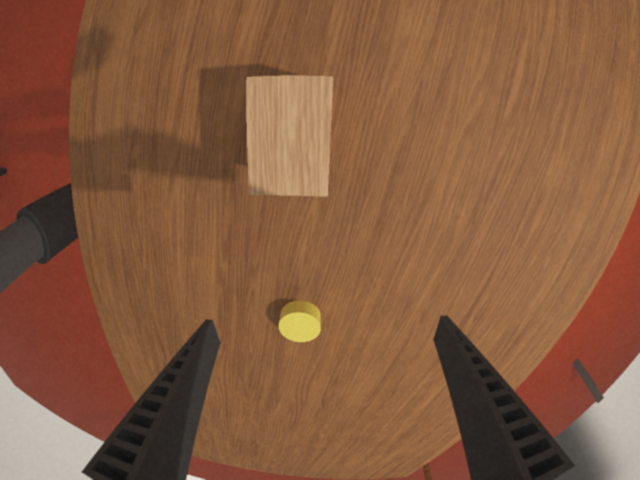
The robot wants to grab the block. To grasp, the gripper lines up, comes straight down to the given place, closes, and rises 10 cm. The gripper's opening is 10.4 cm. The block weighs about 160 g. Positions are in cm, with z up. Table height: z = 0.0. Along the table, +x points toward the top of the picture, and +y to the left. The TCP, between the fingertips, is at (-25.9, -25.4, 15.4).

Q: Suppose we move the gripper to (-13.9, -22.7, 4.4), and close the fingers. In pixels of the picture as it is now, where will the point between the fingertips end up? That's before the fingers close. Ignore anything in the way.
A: (286, 69)

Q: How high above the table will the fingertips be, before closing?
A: 4.4 cm

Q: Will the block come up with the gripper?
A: Yes.
